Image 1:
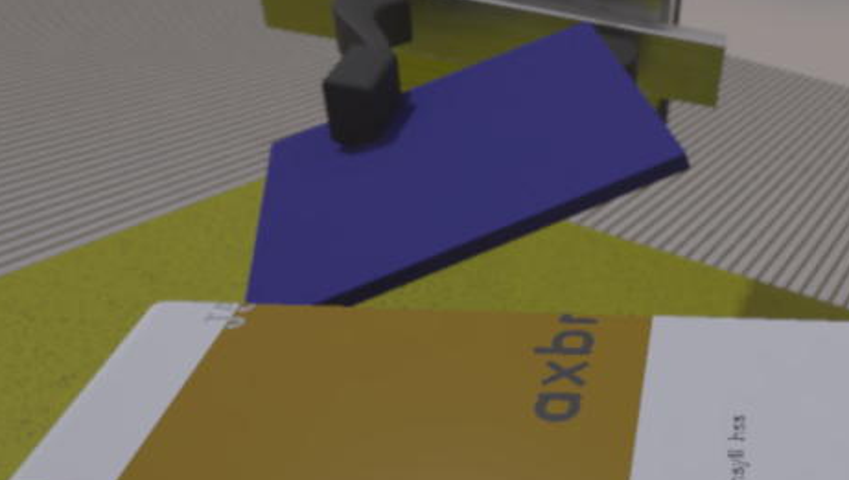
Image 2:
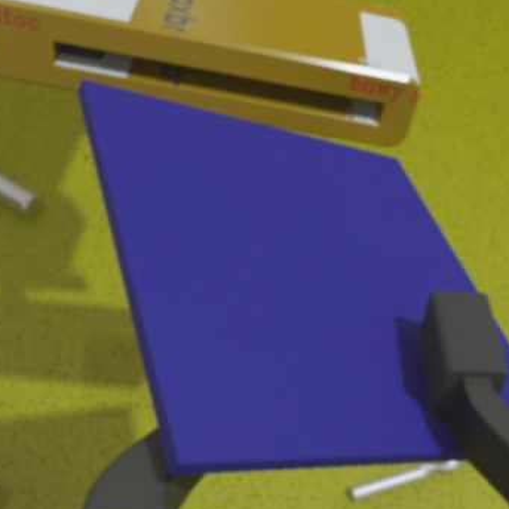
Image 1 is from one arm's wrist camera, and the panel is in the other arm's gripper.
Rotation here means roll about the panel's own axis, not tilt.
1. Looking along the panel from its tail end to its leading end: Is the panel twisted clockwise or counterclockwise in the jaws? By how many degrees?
26° clockwise

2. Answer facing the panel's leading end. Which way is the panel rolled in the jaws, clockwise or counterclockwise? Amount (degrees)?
26° counterclockwise
